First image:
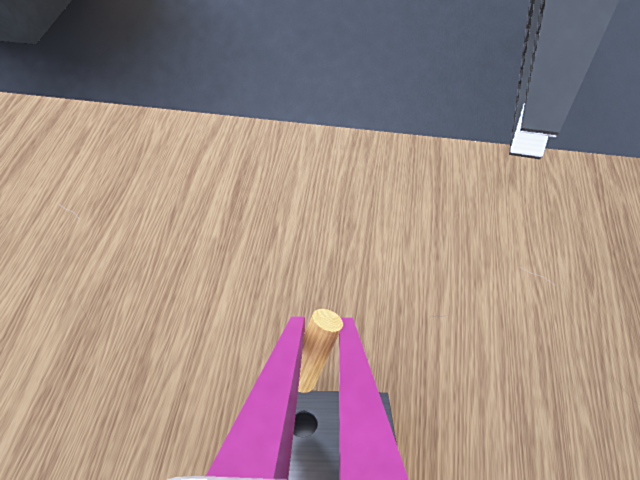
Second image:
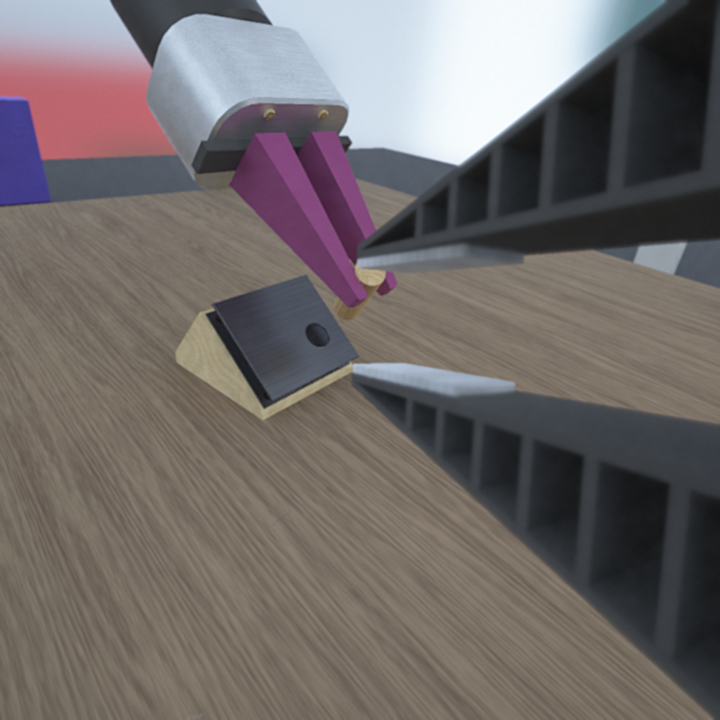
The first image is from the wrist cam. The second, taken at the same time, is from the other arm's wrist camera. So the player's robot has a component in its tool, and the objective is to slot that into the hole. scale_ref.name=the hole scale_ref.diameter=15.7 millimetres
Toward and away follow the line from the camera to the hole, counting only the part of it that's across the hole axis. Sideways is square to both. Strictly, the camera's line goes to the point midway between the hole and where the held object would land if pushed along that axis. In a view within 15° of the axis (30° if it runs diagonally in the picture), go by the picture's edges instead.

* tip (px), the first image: (301, 380)
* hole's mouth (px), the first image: (303, 423)
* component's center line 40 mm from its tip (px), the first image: (326, 322)
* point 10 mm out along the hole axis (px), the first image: (302, 410)
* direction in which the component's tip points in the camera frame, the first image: [-0.32, 0.84, 0.44]
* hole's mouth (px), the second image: (317, 335)
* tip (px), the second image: (346, 307)
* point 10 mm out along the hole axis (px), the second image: (326, 326)
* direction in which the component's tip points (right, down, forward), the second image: [-0.29, 0.31, 0.90]
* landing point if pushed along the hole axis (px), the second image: (318, 335)
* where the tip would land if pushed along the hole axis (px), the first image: (303, 422)
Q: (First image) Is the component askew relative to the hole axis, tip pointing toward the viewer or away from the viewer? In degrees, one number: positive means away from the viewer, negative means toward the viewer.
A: 3.7
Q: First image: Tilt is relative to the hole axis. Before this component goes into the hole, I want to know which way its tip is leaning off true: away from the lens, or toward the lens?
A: Away from the lens
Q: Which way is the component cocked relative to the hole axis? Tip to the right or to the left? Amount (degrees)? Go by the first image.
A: left, 18.9 degrees
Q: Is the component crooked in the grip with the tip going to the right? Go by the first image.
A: no
